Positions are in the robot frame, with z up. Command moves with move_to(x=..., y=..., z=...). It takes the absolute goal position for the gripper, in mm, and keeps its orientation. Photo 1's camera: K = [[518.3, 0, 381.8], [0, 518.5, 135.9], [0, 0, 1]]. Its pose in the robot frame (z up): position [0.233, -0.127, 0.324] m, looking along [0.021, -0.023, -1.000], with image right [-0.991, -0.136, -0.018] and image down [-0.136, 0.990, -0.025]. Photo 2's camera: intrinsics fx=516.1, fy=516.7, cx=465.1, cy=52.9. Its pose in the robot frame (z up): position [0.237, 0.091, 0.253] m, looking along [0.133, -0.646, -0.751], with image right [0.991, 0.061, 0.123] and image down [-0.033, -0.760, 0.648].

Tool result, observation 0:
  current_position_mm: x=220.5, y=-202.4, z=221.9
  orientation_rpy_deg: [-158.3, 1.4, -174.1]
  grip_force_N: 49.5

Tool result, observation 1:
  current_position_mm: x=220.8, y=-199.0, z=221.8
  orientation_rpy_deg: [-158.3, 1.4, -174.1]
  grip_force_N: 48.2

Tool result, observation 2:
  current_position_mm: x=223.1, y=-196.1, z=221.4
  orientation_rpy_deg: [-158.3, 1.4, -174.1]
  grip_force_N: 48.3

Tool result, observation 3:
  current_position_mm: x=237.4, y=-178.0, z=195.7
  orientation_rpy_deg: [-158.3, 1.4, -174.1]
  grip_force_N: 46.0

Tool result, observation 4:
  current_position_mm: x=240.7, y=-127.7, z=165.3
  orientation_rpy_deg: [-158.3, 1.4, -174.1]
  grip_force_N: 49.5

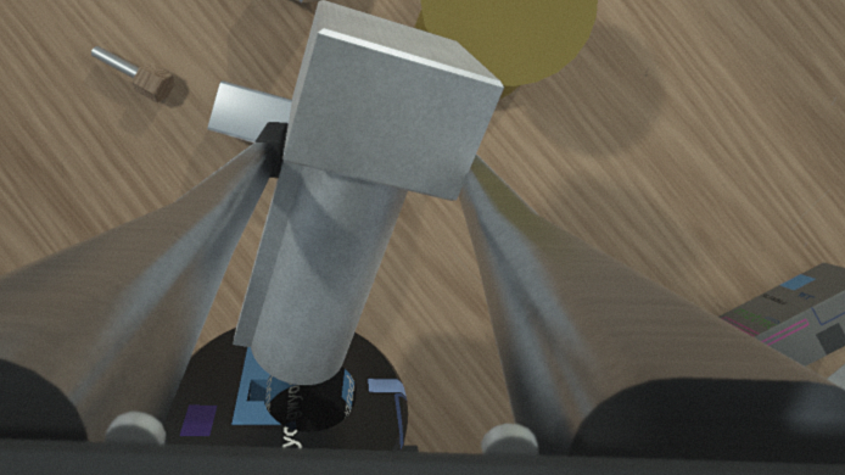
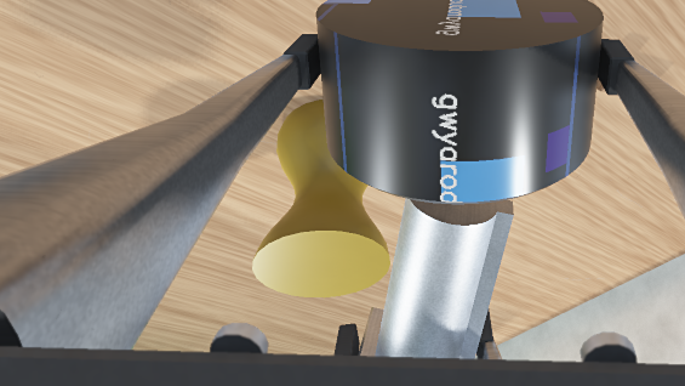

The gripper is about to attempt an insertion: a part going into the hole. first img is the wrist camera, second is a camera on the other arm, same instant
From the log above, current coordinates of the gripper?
x=240.7, y=-127.7, z=165.3
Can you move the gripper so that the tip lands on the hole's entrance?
move_to(x=235.8, y=-107.5, z=152.8)
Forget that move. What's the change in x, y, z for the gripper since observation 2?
x=17.6, y=68.4, z=-56.1
